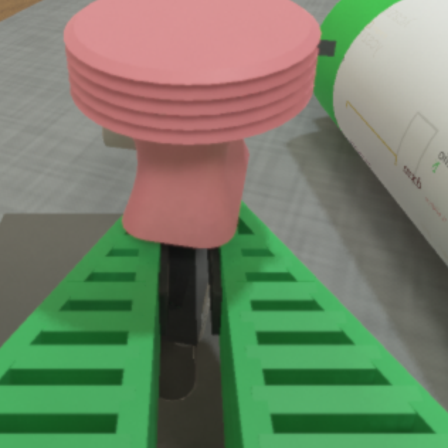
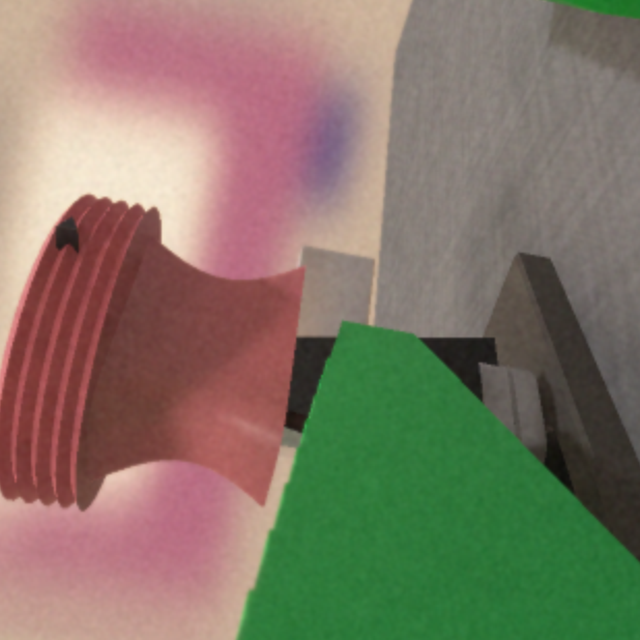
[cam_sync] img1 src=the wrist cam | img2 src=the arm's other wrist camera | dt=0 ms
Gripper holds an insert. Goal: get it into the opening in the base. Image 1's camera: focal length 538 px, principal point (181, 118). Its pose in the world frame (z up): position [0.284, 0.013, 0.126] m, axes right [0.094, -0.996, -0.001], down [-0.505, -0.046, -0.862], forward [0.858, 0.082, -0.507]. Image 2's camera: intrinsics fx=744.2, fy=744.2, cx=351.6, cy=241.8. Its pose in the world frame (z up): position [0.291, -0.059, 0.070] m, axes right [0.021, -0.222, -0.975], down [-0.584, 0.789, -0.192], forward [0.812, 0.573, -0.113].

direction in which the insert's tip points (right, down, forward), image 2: [0.98, 0.19, 0.11]
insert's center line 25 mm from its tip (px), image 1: (190, 231)
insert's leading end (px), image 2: (531, 421)
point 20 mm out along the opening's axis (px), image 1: (172, 290)
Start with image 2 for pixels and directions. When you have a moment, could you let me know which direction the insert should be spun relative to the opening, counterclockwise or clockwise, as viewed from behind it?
Counterclockwise
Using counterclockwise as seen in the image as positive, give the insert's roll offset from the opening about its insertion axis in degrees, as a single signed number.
-12
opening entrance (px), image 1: (173, 356)
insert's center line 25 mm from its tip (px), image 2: (368, 393)
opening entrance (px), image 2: (551, 487)
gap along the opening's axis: 2.4 mm
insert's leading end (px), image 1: (190, 314)
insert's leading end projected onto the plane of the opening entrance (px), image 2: (547, 424)
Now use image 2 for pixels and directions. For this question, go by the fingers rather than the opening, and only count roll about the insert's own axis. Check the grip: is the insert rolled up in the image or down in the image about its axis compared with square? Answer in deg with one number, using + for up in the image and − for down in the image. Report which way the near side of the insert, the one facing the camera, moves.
-12
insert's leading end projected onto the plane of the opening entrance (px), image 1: (190, 322)
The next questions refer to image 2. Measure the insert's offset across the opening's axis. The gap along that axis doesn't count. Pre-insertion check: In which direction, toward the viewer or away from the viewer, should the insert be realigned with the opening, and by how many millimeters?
Toward the viewer, 3.8 mm
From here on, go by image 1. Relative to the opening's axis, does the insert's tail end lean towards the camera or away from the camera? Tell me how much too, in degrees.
0 deg
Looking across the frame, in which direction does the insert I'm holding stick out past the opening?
To the right.
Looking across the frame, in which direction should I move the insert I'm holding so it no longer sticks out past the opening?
To the left.
